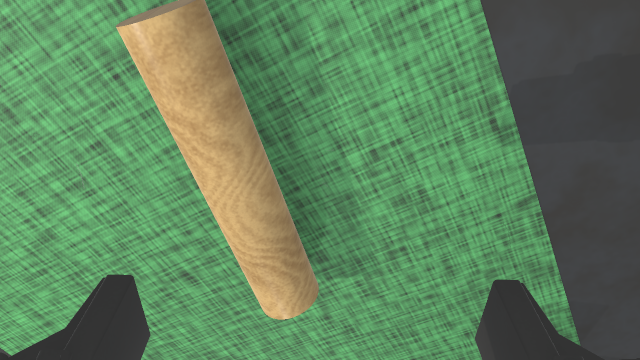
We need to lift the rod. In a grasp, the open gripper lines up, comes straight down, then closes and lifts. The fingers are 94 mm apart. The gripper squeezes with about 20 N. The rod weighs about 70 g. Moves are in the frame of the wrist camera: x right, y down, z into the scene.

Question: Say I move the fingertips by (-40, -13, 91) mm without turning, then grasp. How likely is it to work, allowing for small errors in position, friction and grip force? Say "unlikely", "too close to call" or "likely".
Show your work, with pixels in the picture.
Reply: Open fingertips: (138, 224) and (331, 227)
Their height above the table: 10 mm
Way in: clear.
The fingers overlap it by 22 mm from their tips.
Width at the pads: 37 mm
Once gripped, the pads press on it head-on.
Weight: about 70 g
Center of mass: (237, 180), 32 mm horizontally from the middle of where it's gripped
The pads can hold that.
Answer: likely

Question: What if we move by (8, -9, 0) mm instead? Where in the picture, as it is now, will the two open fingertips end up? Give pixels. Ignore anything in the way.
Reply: (171, 271) and (510, 276)

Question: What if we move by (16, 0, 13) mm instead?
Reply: (213, 293) and (519, 297)
